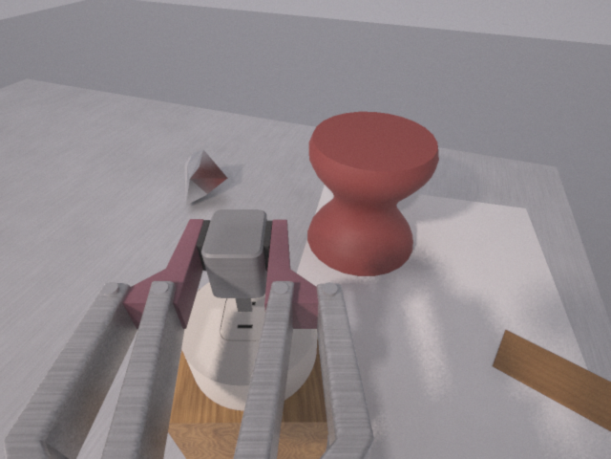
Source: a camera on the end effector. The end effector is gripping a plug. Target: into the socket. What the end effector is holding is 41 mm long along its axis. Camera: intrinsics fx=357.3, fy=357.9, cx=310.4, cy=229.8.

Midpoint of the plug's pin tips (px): (247, 298)
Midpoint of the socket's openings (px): (246, 314)
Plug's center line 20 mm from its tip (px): (242, 268)
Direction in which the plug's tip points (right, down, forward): [-0.02, 0.74, 0.67]
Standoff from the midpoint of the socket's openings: 11 mm
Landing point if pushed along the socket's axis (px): (249, 313)

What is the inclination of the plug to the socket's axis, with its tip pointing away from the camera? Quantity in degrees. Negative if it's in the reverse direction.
0

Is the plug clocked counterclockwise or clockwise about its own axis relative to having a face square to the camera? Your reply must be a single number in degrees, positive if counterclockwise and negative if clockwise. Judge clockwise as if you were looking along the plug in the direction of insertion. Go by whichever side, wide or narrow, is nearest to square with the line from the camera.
-14
